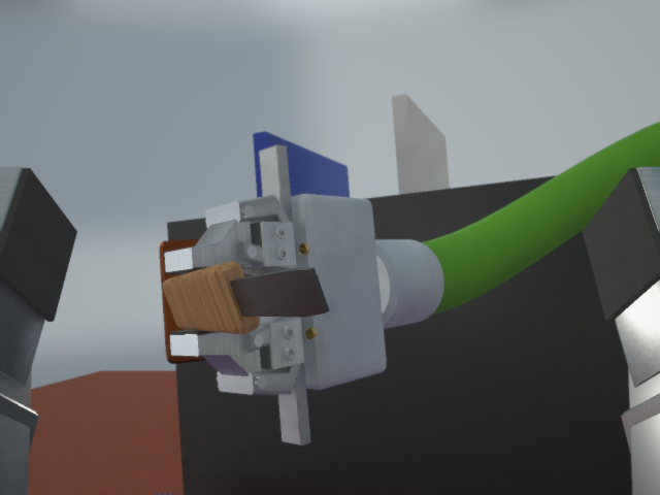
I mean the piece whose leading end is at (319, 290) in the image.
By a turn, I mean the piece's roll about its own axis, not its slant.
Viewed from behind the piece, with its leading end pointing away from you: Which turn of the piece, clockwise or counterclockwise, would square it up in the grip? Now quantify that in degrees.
16° counterclockwise
